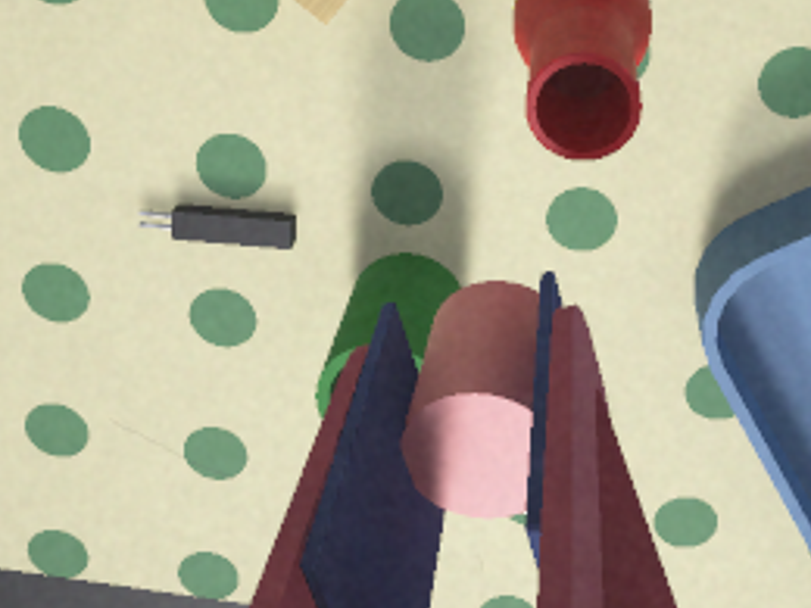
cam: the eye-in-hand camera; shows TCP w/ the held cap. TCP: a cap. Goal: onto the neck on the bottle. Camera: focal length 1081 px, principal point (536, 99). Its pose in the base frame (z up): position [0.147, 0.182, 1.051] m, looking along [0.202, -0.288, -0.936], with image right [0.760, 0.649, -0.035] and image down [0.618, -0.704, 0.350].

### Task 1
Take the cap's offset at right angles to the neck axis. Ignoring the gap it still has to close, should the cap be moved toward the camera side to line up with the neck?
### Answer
Yes
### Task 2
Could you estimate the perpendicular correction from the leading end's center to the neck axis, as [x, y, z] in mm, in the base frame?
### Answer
[-11.6, 27.6, 0.0]
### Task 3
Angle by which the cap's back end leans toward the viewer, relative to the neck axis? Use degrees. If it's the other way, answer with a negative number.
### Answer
-4.5
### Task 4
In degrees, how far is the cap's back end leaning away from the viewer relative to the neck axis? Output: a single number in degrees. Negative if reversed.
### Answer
4.5
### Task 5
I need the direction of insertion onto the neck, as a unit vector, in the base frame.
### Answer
[0.00, 0.00, -1.00]
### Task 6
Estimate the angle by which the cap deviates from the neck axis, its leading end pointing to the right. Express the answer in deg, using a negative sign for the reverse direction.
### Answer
2.2
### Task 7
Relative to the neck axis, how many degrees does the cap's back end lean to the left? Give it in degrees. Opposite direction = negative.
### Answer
2.2
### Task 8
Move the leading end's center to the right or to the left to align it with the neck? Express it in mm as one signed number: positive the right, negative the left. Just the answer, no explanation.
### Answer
7.4
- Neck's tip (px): (583, 108)
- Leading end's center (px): (501, 337)
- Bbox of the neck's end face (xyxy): [525, 53, 641, 161]
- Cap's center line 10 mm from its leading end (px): (491, 394)
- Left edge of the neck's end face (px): (525, 104)
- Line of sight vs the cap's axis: 37.8°
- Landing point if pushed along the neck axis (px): (501, 333)
